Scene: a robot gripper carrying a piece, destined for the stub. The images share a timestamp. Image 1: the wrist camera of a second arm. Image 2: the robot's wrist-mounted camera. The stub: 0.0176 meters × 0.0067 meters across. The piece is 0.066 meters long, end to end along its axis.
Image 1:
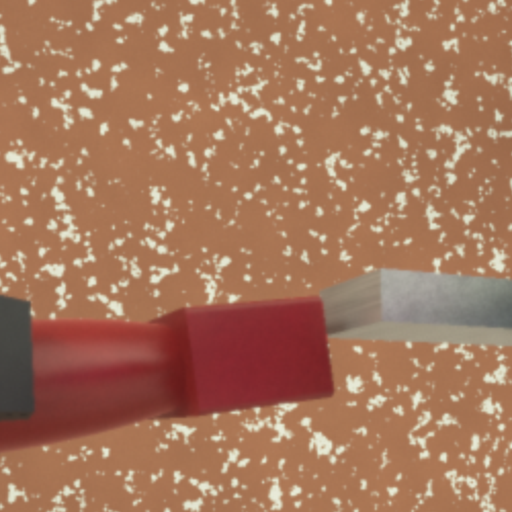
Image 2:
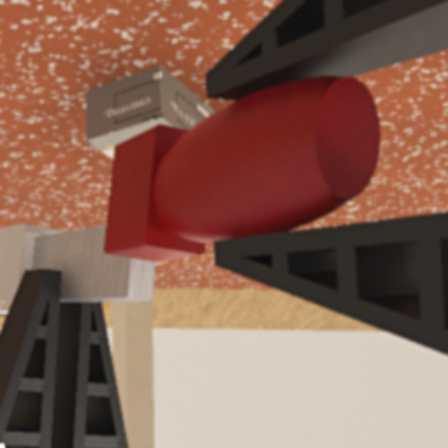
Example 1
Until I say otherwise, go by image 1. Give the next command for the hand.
Swing the piece's back end 8 degrees up in the image, pivoting on its leading end. Move the piece 7.0 mm up in the image and 10.8 mm towards the camera. Then slide it straight on.
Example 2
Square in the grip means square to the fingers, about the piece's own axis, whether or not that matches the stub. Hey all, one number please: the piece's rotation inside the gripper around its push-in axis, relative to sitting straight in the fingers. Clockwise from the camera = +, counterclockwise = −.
10°
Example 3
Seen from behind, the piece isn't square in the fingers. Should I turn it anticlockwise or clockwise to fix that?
anticlockwise
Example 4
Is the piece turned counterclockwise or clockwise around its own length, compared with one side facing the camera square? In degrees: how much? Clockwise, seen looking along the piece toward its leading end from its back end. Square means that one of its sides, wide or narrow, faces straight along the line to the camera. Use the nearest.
Counterclockwise, 2 degrees
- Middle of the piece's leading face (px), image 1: (291, 353)
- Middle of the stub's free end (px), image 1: (348, 305)
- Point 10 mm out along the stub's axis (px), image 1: (280, 300)
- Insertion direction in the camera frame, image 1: [0.90, -0.01, 0.44]
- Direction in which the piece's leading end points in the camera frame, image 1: [0.89, -0.14, 0.44]
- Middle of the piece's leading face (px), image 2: (136, 203)
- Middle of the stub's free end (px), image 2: (143, 260)
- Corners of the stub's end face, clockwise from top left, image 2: (134, 219), (158, 224), (152, 300), (127, 297)
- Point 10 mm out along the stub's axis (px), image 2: (170, 257)
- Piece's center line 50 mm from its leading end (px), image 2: (278, 159)
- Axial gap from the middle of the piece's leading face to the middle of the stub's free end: 3.1 mm
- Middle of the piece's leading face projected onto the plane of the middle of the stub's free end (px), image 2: (128, 205)
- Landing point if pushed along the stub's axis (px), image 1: (310, 353)
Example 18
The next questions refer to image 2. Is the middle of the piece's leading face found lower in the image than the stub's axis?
No
